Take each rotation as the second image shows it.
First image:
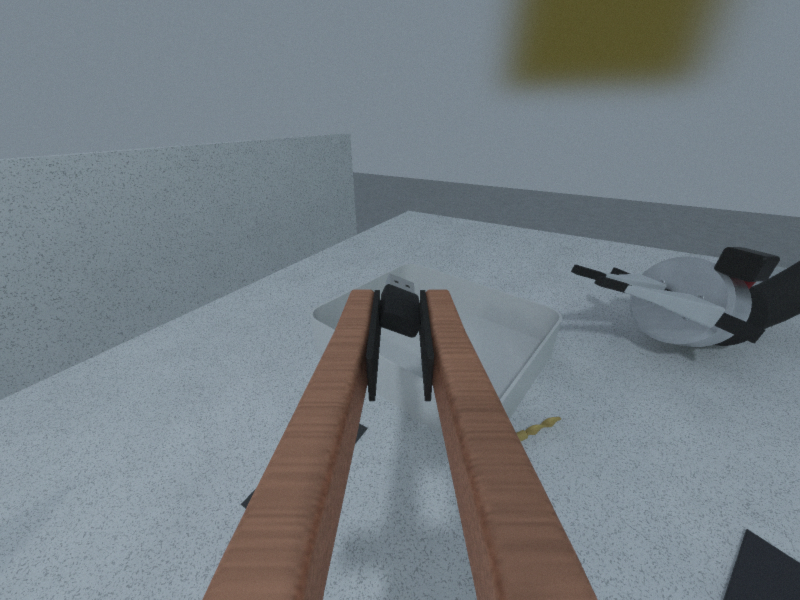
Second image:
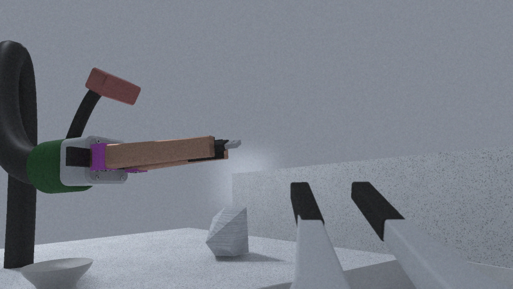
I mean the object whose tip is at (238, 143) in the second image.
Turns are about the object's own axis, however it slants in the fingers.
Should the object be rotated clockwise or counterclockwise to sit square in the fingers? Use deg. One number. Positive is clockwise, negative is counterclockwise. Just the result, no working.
24
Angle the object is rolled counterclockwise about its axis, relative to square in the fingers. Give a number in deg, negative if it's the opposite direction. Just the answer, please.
24
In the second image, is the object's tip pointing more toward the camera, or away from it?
Toward
